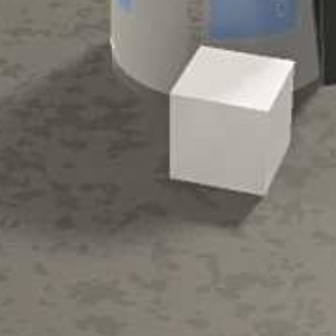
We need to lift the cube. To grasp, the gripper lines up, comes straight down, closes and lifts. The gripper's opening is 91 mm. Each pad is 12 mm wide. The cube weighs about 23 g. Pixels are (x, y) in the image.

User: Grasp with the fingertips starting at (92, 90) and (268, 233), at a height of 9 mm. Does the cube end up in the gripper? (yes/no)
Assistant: no
